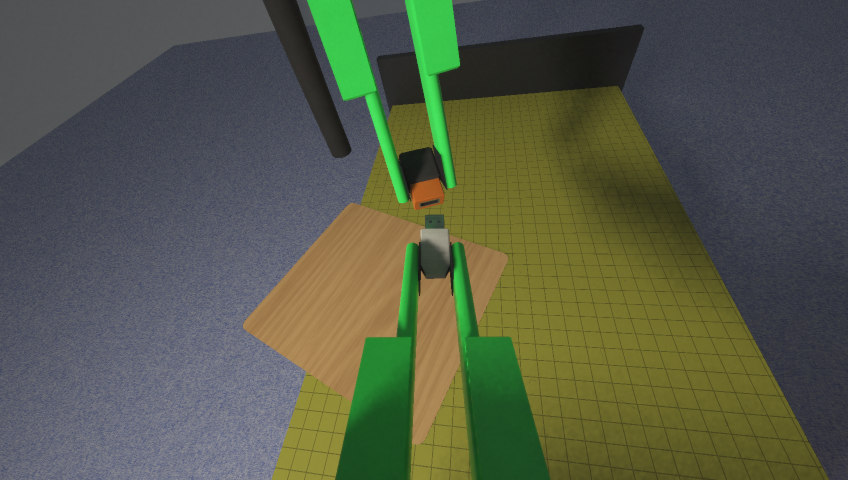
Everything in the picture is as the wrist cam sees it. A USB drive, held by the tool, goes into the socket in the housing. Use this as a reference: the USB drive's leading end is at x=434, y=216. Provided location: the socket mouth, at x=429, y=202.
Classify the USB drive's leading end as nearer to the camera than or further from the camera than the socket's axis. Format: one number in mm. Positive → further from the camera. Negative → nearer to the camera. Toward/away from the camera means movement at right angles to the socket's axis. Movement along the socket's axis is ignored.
-4.3

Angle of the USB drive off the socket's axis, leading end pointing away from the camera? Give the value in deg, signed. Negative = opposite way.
17

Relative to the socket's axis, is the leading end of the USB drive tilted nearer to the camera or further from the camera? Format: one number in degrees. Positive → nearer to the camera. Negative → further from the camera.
-17

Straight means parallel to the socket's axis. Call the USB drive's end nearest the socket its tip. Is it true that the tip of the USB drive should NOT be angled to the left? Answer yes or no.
no

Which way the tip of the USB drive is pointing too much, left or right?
It points too much to the right.

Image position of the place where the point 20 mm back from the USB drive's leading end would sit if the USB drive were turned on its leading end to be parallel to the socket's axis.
x=443, y=245

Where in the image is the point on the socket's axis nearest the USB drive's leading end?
x=434, y=219

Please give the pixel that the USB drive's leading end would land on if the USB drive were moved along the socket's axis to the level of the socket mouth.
x=429, y=200
